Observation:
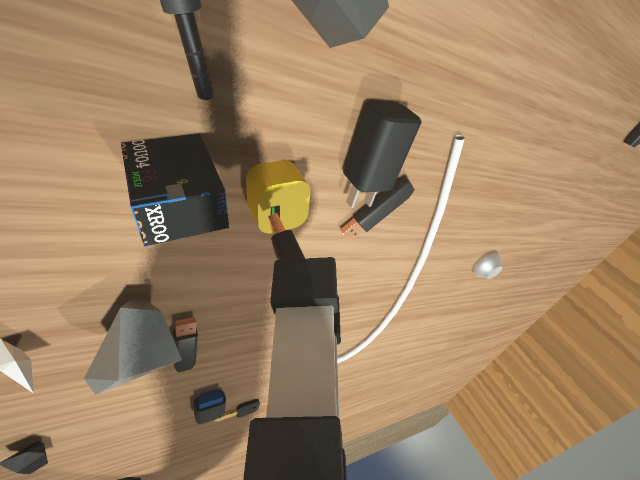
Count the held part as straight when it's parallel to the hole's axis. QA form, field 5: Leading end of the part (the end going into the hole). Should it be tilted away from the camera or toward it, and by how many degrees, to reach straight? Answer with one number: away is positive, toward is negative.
4°
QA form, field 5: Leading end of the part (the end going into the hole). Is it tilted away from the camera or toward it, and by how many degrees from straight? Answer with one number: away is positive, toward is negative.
-4°
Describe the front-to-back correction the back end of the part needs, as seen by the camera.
Leaning toward the camera
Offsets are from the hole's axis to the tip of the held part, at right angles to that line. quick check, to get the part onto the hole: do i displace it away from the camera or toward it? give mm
away from the camera, 6.5 mm
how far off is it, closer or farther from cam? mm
closer, 6.5 mm
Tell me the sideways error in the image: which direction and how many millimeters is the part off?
Left, 1.9 mm
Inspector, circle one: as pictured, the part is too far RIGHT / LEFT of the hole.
Left
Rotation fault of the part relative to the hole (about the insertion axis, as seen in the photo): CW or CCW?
CCW
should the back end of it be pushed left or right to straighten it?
right
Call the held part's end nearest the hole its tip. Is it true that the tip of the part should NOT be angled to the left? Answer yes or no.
no
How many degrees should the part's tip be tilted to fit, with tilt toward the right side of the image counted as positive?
-3°
